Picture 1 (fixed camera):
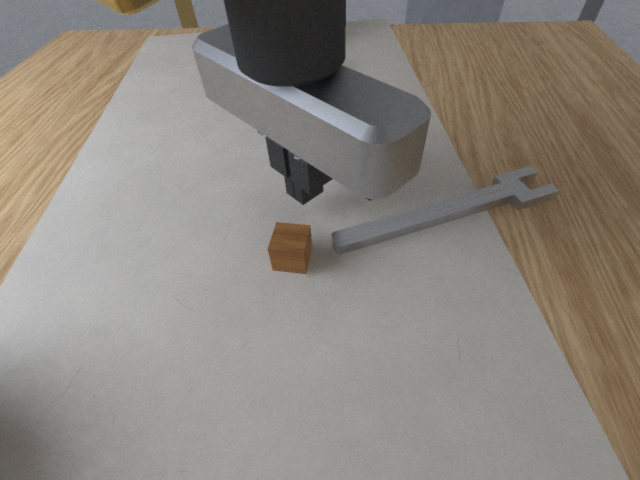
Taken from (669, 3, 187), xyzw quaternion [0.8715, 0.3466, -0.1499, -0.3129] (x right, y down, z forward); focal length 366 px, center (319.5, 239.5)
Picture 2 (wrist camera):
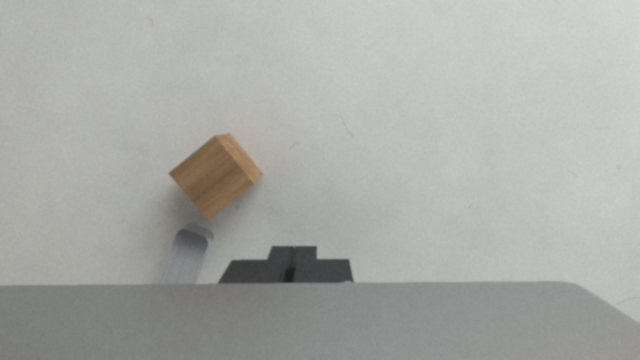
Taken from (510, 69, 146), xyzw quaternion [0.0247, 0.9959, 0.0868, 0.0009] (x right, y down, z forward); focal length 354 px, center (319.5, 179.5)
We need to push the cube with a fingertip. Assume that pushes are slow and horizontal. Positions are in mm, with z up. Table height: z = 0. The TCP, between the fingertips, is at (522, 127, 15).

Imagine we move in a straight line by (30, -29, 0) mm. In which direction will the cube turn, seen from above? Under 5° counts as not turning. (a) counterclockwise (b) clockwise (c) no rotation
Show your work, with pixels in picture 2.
The push goes from (294, 268) to (211, 200).
In picture 2, it goes mostly left.
The center of mass is at (219, 173).
The push's line passes below the center of mass.
Pushing left, below the center of mass, turns it clockwise.
Answer: b
